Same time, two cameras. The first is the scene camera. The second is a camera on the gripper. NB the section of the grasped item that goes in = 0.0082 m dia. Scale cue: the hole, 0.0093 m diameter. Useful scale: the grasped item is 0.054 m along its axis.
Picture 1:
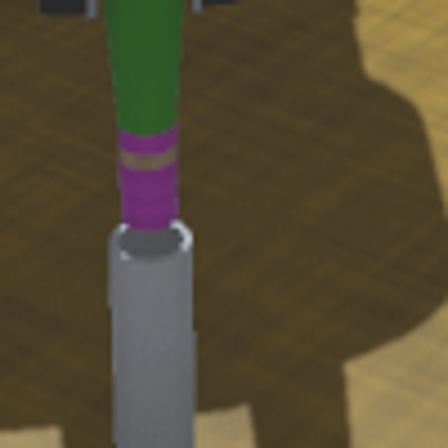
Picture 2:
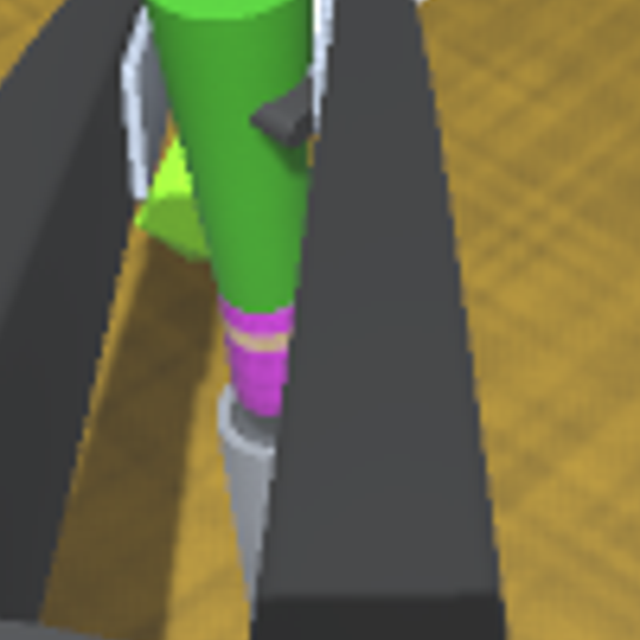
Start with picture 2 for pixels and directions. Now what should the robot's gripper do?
It's lined up and straight, so slide it straight in.
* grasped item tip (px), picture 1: (149, 216)
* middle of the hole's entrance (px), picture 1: (150, 239)
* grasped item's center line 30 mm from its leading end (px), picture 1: (144, 31)
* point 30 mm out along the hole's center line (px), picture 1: (145, 56)
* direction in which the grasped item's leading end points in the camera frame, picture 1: [-0.03, 0.91, 0.41]
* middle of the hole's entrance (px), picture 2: (279, 410)
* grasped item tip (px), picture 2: (276, 384)
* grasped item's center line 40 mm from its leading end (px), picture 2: (239, 90)
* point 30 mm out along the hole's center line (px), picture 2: (252, 206)
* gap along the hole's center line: 4.1 mm
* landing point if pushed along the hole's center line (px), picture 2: (279, 409)
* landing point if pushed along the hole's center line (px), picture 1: (150, 240)
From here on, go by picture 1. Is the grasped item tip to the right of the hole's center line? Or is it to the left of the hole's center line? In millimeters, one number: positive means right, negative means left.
0.0
